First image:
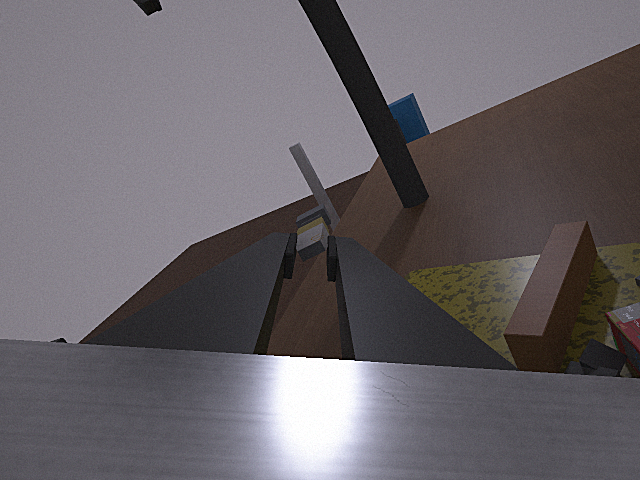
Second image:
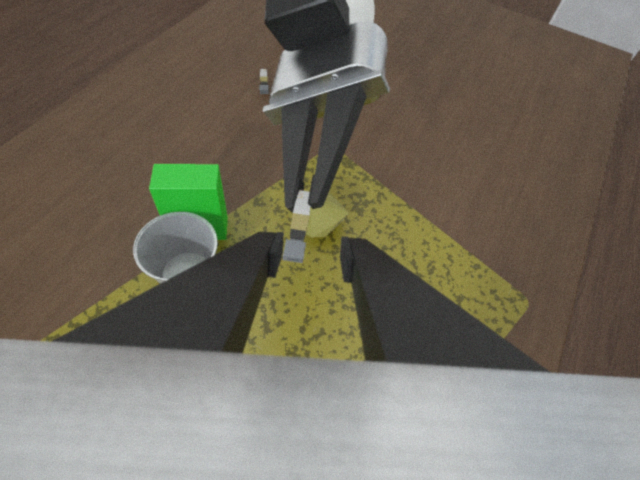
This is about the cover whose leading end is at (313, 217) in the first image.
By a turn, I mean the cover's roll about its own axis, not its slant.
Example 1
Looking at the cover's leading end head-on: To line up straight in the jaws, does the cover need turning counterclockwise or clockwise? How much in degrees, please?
Counterclockwise, 32°
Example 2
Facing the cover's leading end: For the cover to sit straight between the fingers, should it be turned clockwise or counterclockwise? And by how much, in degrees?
Counterclockwise, 32°
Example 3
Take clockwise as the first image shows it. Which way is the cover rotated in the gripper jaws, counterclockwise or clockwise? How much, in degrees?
Counterclockwise, 32°
